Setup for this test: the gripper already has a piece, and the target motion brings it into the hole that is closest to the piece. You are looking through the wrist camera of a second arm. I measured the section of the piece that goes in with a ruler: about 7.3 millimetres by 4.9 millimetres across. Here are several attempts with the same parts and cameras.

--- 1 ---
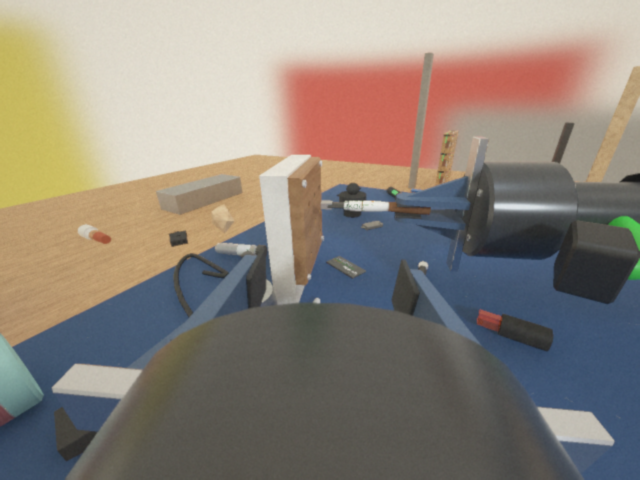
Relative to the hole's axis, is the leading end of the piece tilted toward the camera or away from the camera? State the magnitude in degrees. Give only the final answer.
0 deg
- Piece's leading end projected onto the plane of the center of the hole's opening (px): [309, 204]

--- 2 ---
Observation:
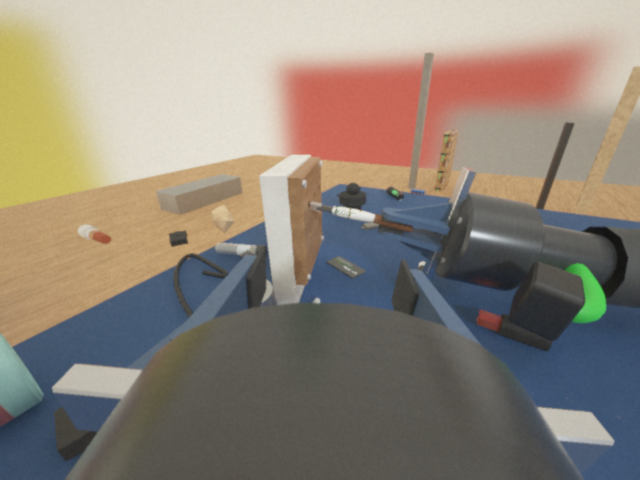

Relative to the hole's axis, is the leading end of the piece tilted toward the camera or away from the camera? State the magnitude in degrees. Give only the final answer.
Toward, 3 deg
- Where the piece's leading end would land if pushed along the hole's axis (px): [309, 205]

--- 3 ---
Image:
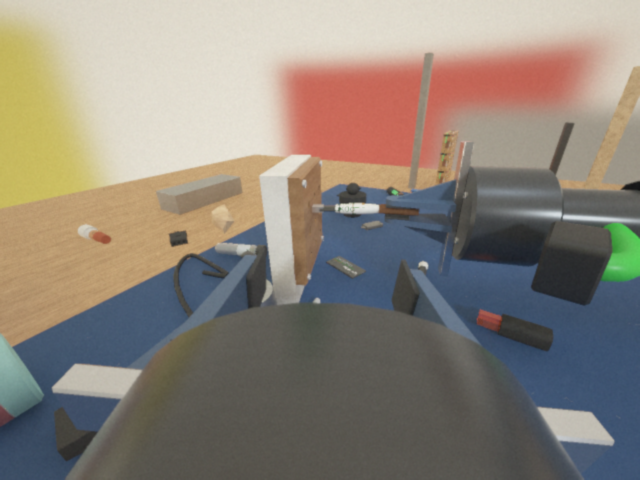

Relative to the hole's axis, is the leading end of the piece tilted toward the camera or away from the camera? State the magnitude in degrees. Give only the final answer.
Toward, 3 deg
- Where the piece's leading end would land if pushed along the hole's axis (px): [309, 208]

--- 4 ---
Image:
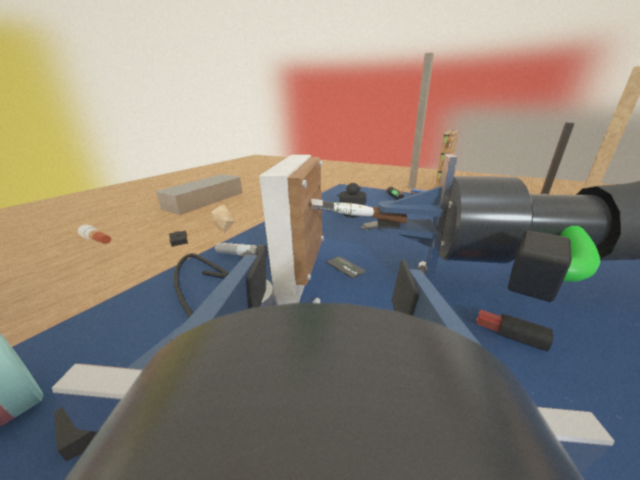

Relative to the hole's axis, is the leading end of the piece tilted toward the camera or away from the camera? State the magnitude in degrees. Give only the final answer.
Toward, 19 deg
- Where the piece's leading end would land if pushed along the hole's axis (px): [309, 203]
